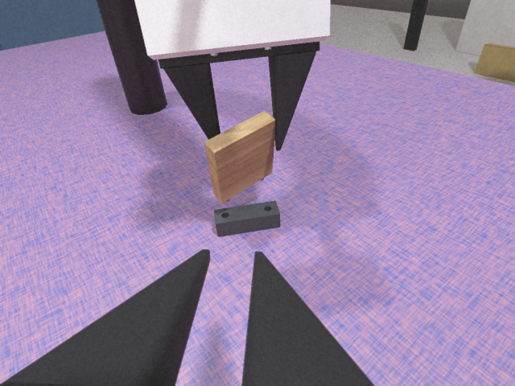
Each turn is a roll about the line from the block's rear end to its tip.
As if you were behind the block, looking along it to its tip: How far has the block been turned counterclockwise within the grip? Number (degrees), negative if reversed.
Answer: 28

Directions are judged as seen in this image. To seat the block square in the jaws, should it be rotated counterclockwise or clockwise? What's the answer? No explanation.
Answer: clockwise
